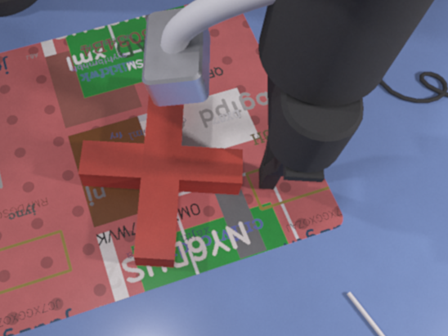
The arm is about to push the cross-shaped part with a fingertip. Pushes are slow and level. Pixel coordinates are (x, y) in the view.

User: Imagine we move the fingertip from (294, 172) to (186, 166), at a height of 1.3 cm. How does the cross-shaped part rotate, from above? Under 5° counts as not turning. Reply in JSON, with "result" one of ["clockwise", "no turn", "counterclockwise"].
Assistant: {"result": "no turn"}
